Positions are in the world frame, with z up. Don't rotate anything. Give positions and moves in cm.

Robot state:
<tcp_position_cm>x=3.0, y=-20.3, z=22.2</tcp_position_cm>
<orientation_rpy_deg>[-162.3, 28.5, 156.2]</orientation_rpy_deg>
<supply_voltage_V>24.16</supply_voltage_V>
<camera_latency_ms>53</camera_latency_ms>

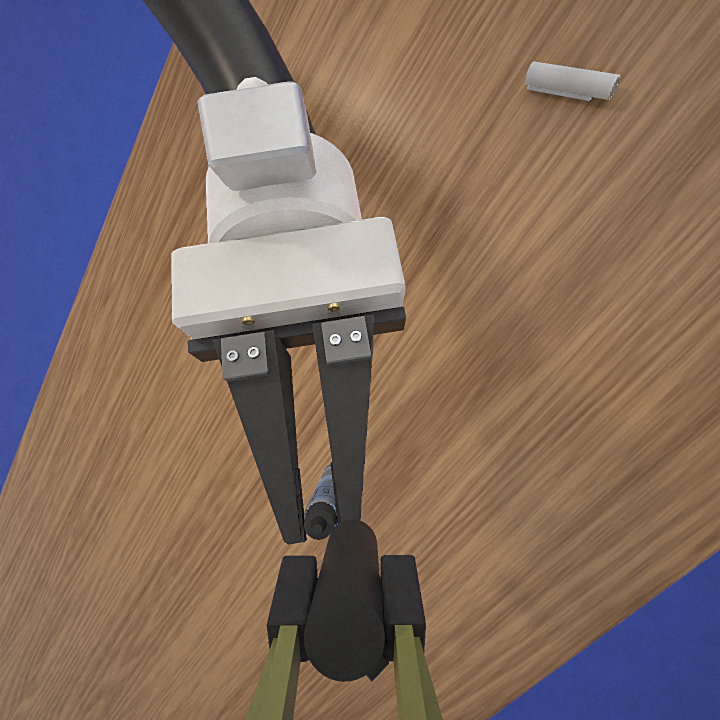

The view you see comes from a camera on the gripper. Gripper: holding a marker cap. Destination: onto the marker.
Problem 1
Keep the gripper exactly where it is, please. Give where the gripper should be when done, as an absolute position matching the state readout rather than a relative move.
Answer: x=3.0, y=-20.3, z=22.2
